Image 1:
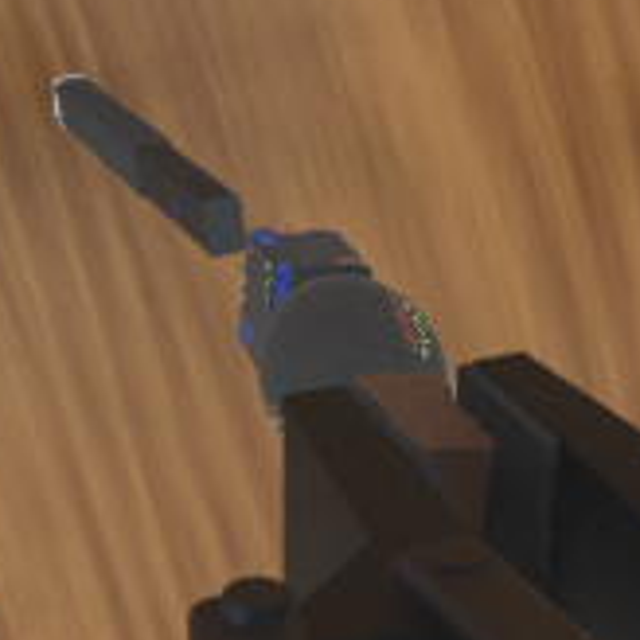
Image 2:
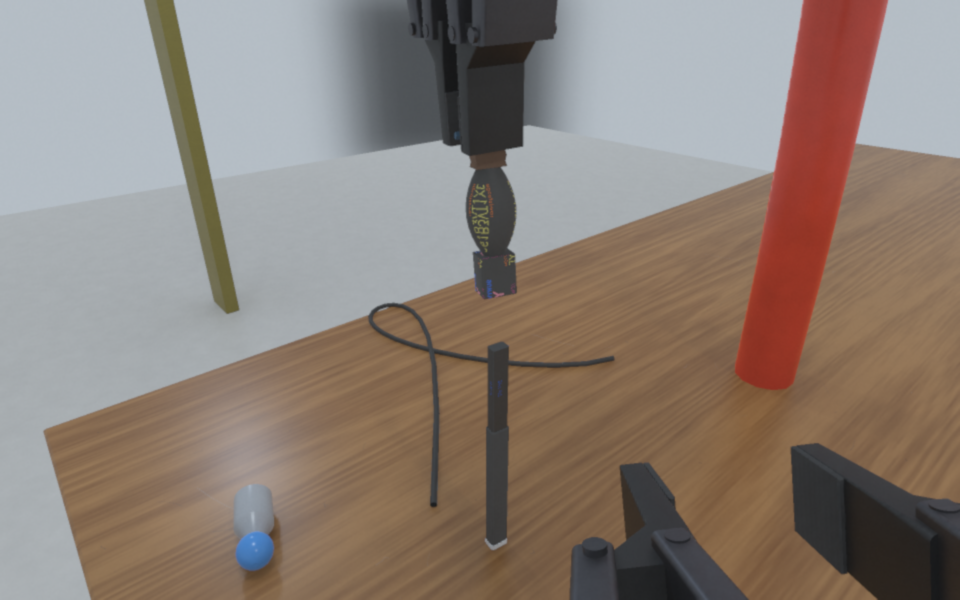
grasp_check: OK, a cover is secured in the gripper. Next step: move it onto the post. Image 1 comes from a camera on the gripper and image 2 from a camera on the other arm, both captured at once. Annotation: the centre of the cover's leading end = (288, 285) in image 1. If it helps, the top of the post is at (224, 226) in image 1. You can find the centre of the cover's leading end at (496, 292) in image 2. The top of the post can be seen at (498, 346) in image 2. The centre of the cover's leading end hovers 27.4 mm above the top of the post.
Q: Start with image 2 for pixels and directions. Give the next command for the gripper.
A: Tilt the cover's back end 4° to the right and 5° toward the viewer, pivoting on its leading end. Roll it 14° anticlockwise, as seen from its back end. Shift the cover 1 mm to the right and 2 mm away from the viewer. Then push it straight on.

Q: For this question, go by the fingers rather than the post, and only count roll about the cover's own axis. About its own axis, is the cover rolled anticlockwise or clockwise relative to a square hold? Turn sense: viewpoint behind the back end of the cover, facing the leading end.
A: clockwise
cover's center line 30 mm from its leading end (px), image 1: (341, 361)
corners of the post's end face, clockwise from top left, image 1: (200, 202), (239, 192), (248, 249), (210, 259)
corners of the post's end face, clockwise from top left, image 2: (486, 346), (502, 340), (509, 346), (493, 351)
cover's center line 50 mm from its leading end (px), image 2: (488, 172)
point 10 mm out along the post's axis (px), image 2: (498, 326)
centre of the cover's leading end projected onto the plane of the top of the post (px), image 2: (495, 348)
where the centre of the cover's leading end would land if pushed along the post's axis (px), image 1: (231, 237)
